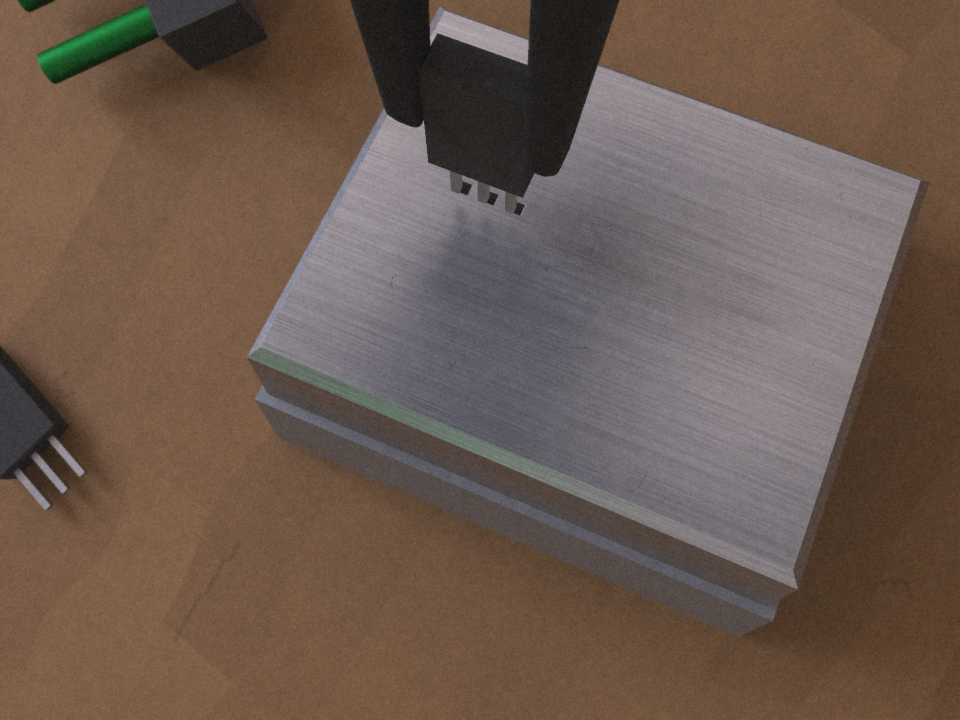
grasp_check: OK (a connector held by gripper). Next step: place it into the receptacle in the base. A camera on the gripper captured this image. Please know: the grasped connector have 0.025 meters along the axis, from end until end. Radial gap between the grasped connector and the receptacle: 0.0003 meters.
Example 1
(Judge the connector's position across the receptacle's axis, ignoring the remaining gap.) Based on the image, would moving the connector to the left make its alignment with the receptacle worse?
Yes
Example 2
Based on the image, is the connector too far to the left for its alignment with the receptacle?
Yes
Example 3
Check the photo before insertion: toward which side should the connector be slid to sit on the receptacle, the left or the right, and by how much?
The right, 1 mm
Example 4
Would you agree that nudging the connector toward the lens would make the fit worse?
Yes
